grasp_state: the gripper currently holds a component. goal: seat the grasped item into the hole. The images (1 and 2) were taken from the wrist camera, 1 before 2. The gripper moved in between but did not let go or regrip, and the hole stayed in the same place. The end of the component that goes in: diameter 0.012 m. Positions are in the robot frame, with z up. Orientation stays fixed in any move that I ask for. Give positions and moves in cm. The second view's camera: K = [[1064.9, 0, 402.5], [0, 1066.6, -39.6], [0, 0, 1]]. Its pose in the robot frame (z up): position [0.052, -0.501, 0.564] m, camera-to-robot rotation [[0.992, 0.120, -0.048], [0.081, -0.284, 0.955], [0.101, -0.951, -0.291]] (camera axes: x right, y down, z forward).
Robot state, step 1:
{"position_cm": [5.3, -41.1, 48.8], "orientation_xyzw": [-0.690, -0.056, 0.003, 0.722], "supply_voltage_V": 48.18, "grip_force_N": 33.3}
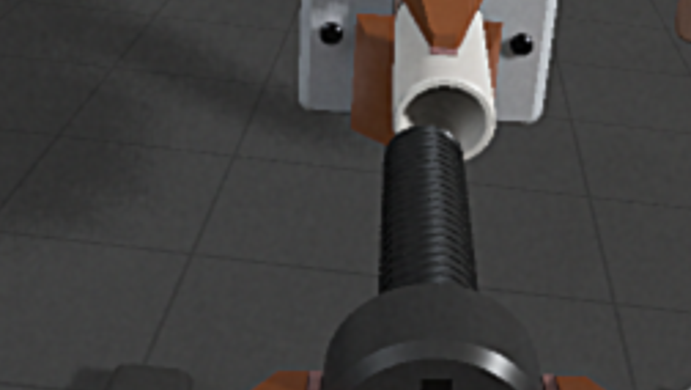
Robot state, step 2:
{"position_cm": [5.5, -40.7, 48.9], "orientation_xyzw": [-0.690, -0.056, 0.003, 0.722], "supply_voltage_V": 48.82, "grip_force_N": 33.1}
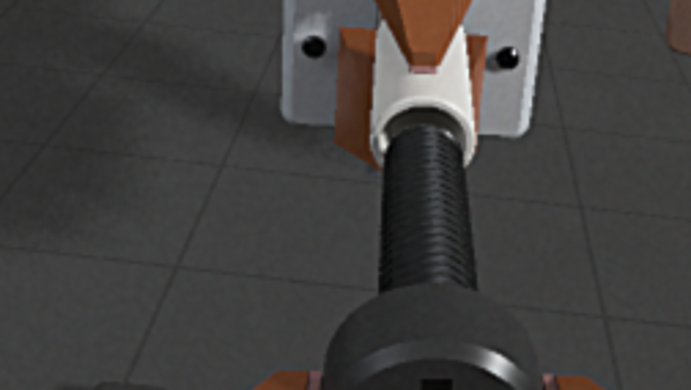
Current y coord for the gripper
-40.7
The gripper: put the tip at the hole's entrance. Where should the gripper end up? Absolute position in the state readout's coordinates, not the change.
[5.5, -40.3, 48.9]
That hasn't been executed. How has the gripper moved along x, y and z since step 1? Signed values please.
[0.2, 0.4, 0.1]
